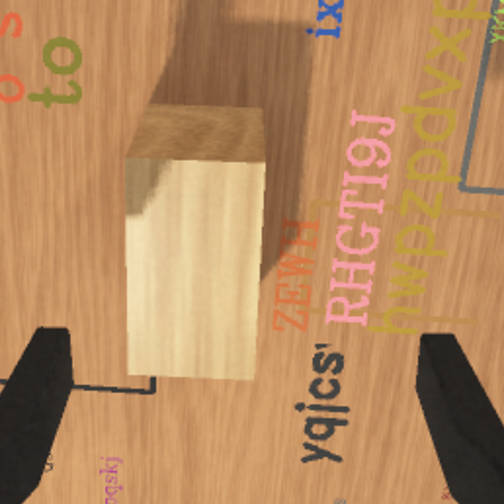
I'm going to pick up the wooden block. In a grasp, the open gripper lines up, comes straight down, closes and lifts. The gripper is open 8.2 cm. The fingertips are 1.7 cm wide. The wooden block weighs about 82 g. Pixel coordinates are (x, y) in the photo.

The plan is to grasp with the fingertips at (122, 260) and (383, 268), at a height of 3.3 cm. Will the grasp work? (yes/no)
yes
